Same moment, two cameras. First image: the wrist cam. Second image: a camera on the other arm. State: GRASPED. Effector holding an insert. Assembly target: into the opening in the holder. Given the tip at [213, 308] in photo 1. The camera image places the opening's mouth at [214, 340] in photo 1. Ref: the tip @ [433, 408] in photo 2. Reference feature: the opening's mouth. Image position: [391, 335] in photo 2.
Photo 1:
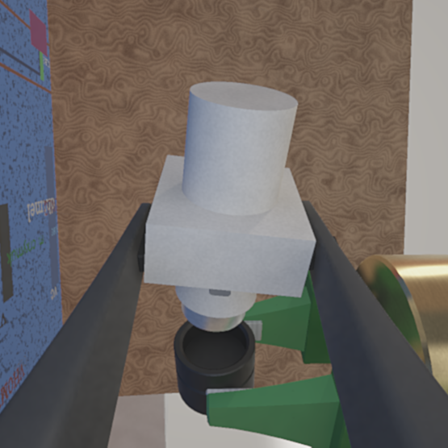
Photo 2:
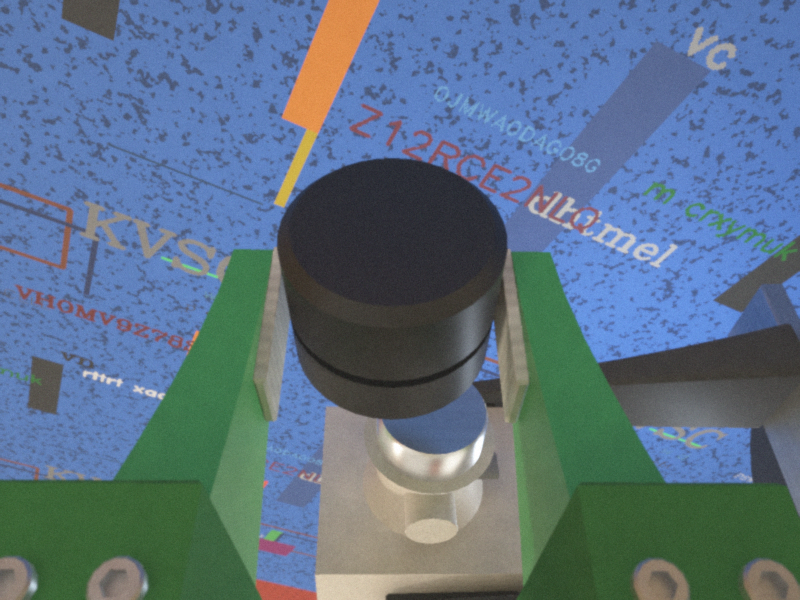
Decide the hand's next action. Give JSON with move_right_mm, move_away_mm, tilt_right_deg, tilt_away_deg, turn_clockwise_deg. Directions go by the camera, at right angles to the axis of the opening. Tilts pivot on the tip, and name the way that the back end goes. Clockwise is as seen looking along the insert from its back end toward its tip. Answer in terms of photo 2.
{"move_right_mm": -7.5, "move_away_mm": -0.3, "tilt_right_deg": 2, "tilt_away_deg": 8, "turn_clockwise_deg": 0}
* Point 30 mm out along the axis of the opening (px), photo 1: [212, 275]
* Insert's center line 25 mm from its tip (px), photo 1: [222, 242]
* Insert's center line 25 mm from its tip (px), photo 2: [422, 482]
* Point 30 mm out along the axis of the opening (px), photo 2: [391, 427]
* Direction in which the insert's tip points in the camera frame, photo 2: [0.05, -0.72, -0.69]
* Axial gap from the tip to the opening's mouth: 23 mm
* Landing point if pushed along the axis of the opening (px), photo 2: [440, 336]
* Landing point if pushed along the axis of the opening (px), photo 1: [214, 357]
